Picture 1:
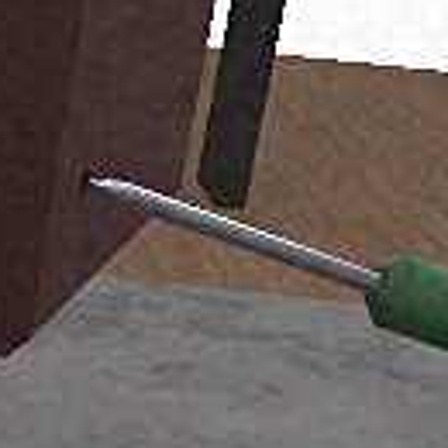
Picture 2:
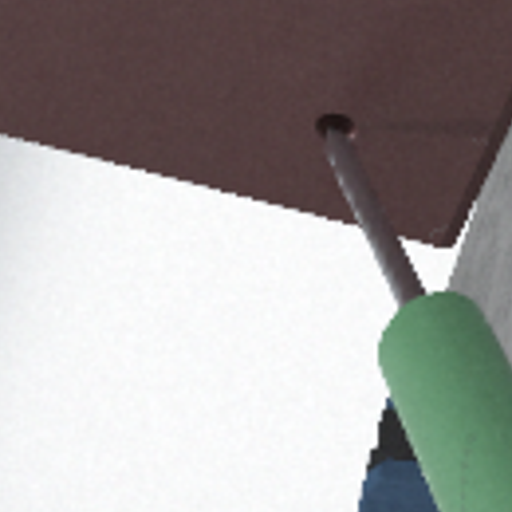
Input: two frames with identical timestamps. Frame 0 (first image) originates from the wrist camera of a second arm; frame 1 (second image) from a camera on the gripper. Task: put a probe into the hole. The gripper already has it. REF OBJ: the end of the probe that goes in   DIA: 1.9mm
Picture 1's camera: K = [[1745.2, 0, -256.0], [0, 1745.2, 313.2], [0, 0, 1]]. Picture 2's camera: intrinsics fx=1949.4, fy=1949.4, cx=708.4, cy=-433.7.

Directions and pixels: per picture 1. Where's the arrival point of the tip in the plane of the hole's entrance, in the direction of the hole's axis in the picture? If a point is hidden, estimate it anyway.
[85, 180]

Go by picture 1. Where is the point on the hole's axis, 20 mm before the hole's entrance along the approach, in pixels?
[334, 237]

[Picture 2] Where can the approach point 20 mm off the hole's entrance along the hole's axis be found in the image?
[275, 377]

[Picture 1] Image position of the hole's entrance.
[84, 185]

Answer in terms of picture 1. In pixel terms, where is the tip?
[88, 181]

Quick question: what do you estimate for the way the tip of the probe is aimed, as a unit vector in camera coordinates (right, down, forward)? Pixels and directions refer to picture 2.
[-0.38, -0.17, 0.91]

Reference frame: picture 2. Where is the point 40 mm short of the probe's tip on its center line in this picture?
[487, 456]

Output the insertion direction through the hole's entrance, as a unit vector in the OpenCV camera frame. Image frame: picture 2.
[0.03, -0.55, 0.84]

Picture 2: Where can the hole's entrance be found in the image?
[336, 127]

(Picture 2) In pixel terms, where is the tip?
[329, 128]

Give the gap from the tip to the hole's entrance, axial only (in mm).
0.2 mm

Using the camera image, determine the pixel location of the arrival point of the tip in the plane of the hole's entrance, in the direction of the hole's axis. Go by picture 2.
[330, 126]

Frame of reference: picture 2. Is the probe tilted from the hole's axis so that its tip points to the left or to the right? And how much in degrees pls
Left, 18°

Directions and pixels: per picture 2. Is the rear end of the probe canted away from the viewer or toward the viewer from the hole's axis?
Toward

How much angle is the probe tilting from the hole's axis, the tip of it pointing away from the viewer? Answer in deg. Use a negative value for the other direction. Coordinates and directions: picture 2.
28

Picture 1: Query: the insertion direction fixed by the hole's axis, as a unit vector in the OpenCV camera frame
[-0.90, -0.23, 0.37]

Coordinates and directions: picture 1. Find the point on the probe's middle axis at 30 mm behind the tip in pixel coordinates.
[404, 295]
